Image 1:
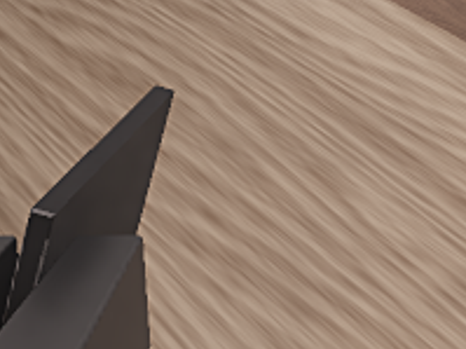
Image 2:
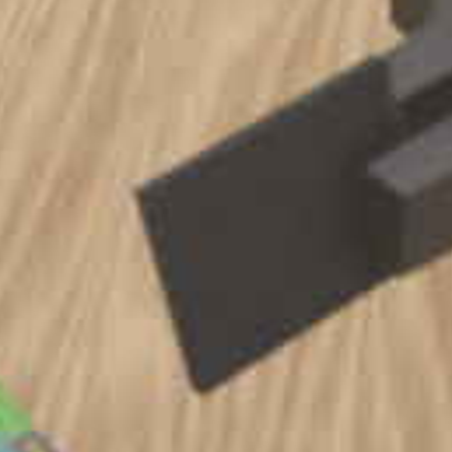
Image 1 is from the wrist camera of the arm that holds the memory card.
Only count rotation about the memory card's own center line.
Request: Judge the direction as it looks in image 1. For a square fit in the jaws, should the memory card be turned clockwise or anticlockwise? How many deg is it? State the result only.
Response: 17.1° anticlockwise

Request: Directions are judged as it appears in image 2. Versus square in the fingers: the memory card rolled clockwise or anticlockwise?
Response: anticlockwise

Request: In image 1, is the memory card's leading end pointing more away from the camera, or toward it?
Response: away

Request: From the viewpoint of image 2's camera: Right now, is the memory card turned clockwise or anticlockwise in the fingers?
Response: anticlockwise
